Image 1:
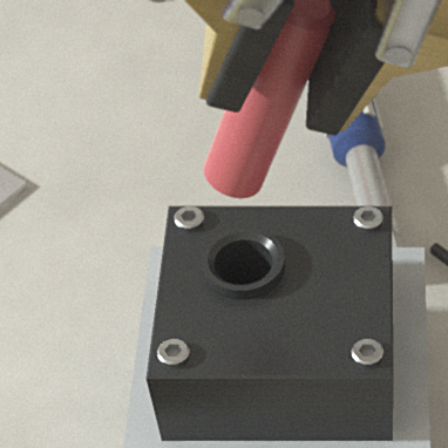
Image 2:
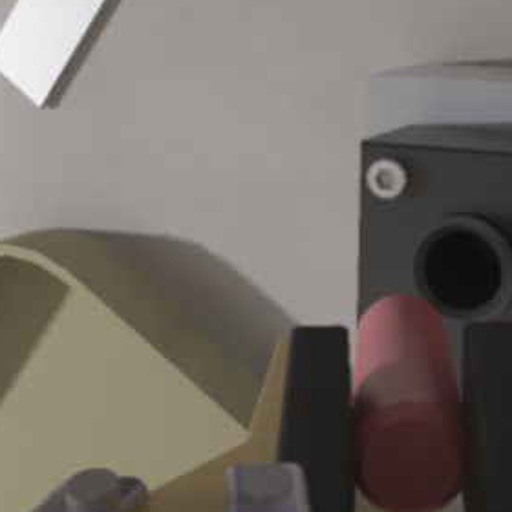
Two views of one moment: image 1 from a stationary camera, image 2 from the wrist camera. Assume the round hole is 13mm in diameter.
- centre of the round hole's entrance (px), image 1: (243, 258)
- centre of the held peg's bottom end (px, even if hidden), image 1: (231, 179)
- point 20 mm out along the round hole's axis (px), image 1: (235, 196)
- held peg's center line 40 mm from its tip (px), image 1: (291, 31)
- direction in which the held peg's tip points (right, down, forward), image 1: [-0.36, 0.58, 0.73]
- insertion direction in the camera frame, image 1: [-0.01, 0.60, 0.80]
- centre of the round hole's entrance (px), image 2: (460, 272)
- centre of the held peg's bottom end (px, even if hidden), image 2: (401, 335)
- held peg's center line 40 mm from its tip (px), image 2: (409, 438)
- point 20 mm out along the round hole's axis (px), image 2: (419, 303)
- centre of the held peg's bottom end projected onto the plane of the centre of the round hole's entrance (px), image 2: (460, 288)
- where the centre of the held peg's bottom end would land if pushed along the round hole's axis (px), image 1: (243, 267)
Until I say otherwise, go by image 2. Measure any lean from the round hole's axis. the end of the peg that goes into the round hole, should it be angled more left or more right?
right
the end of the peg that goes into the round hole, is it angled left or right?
left
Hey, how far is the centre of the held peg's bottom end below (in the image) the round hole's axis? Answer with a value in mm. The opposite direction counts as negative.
2.6
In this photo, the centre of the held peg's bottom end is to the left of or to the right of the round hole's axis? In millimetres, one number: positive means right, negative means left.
0.1
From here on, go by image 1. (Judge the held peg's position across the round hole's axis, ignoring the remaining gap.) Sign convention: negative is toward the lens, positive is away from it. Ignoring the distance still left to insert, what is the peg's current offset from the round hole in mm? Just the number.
-2.6
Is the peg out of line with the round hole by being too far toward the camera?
Yes
